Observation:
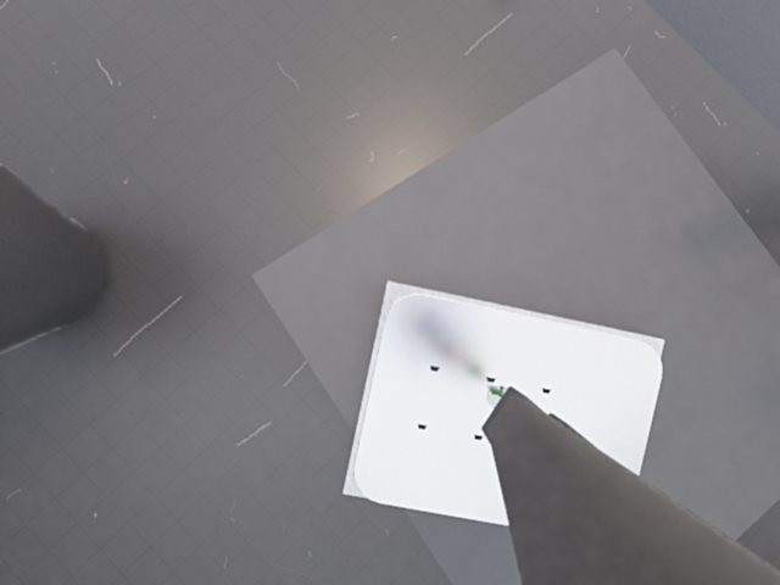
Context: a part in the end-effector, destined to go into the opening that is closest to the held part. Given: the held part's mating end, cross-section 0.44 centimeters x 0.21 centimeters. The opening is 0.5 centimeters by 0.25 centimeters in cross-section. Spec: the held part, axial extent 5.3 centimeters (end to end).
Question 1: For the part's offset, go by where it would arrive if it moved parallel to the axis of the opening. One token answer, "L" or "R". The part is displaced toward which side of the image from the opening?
L

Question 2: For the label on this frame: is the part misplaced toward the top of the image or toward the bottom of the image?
Bottom

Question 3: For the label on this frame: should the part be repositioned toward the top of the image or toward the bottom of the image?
Top
